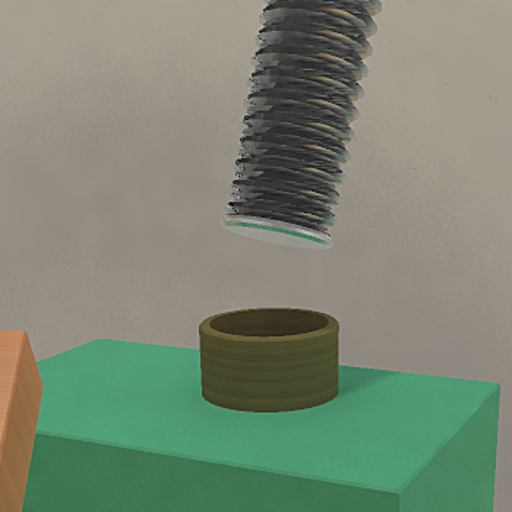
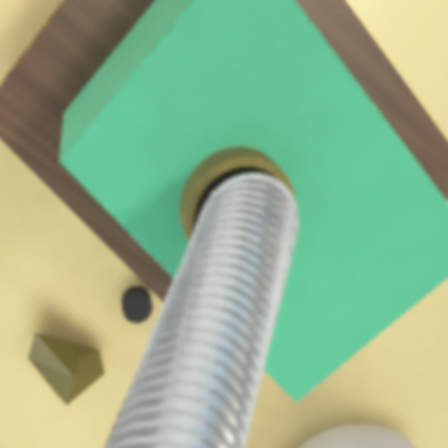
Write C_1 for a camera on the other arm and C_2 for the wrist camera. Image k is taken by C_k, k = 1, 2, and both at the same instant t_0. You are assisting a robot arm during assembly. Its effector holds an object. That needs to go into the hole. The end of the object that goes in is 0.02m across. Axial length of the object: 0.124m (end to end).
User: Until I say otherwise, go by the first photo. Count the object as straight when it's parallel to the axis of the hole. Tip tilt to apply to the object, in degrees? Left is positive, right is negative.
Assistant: -12°

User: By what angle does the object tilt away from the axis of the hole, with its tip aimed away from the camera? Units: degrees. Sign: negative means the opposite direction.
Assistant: -15

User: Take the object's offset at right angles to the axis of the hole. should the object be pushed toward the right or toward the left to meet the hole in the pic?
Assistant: toward the left

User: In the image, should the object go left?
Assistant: Yes

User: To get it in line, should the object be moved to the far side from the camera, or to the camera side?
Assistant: To the far side from the camera, 2.7 mm.
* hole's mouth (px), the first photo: (268, 322)
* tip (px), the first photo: (276, 237)
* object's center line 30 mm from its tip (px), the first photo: (311, 59)
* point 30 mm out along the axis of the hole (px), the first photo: (265, 146)
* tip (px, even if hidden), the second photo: (250, 220)
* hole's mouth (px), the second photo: (240, 217)
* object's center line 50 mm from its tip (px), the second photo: (208, 347)
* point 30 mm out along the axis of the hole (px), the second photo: (264, 255)
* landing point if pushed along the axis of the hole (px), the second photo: (239, 203)
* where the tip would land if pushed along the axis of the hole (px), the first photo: (277, 325)

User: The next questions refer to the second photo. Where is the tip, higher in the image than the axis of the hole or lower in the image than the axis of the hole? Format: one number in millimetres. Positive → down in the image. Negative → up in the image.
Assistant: -3.0

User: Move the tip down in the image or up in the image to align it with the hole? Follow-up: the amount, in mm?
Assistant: down, 3.0 mm
